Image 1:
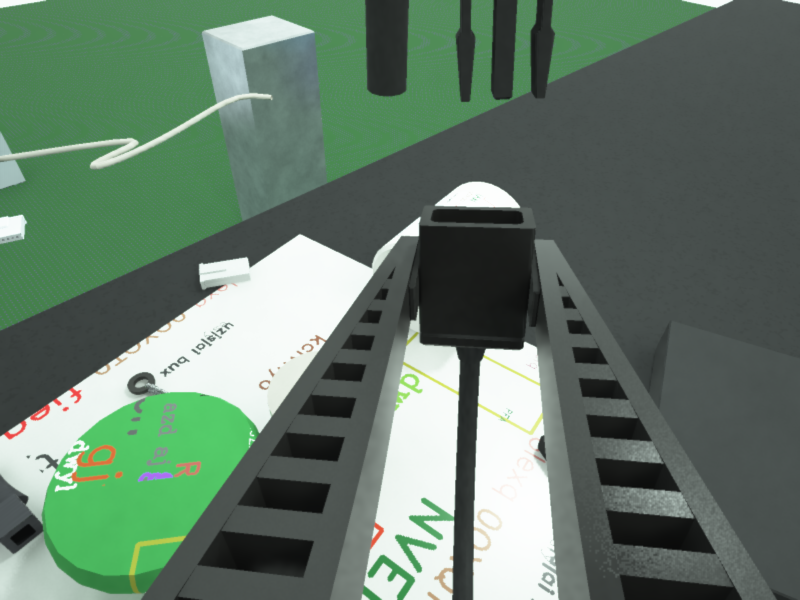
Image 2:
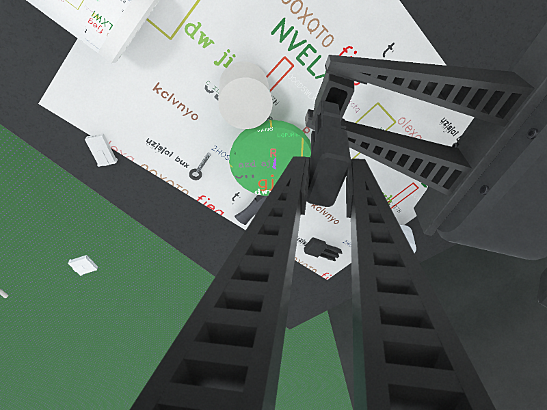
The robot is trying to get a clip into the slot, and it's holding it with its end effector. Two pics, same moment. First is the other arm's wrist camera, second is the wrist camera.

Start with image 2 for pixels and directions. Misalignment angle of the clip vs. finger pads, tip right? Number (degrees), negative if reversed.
-4
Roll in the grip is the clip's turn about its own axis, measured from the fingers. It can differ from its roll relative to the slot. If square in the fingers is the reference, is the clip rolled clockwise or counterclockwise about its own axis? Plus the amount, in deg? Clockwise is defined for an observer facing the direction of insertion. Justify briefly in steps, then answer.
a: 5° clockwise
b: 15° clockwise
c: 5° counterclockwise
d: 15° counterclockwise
Across its tip, its midline runs from [316, 117] to [332, 121]
Square in the fingers, that would run from [315, 119] to [333, 119]
So it's rolled about 15° clockwise
Answer: b
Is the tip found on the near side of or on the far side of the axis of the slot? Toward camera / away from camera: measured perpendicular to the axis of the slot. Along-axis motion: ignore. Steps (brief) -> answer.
Image 2: tip at [324, 119], slot at [332, 107]
Image 1: tip at [501, 96], slot at [476, 216]
Let g be the gap along the axis, d the offset away from image 2's camera, and s the offset to the right in image 2
s ≈ -2.8 mm
In image 2 it looks 4.7 mm out along the axis: 0.4 g + 0.92 d + 0.02 s = 4.7
In image 1 it looks 22.5 mm out along the axis: 0.94 g - 0.09 d - 0.31 s = 22.5
Solving: g = 22.6 mm, d = -4.6 mm
Answer: Near side
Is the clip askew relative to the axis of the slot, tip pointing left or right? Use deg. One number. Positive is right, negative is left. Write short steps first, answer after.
Tip at [324, 119]
30 mm back along its center line: [326, 161]
If it were straight, that would be at [320, 157]
The difference has a component of 6.4 px right
At about 2.95 px/mm, that's 6.4 / 2.95 = 2.2 mm
Its rear end leans asin(2.2 / 30) = 4° that way, so its tip points left
Answer: -4
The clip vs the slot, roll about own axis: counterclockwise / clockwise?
Counterclockwise
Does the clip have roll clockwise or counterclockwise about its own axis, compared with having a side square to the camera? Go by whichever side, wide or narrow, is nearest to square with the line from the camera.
Clockwise
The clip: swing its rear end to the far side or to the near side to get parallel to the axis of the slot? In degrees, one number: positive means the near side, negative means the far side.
3
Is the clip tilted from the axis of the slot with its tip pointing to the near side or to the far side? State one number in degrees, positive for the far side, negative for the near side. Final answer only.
-3
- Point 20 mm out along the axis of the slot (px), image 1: [481, 113]
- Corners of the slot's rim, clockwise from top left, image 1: [433, 208], [521, 210], [524, 224], [429, 222]
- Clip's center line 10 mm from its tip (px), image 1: [503, 37]
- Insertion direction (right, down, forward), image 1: [0.02, 0.88, 0.47]
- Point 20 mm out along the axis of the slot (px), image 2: [330, 127]
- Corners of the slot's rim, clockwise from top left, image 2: [331, 85], [348, 92], [333, 127], [316, 122]
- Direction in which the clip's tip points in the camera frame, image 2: [0.08, -0.66, 0.75]
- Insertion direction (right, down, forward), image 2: [0.15, -0.62, 0.77]
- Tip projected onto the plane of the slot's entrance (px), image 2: [326, 97]
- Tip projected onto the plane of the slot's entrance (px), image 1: [494, 210]
